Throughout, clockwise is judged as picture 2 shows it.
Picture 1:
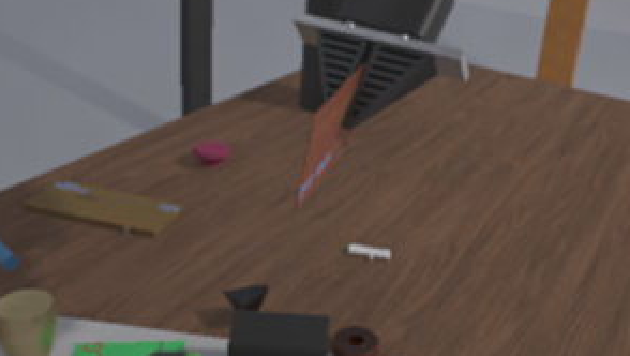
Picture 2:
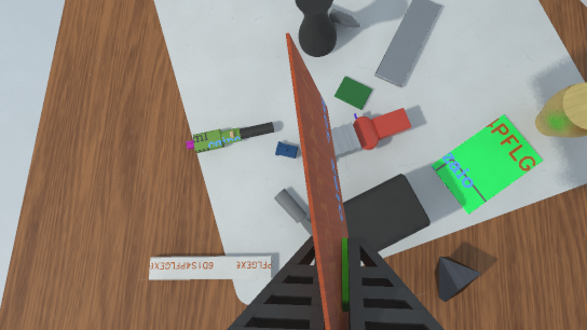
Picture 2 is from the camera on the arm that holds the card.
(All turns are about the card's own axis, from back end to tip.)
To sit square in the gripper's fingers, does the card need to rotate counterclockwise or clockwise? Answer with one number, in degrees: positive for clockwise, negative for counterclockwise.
9

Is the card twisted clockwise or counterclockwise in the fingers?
Counterclockwise
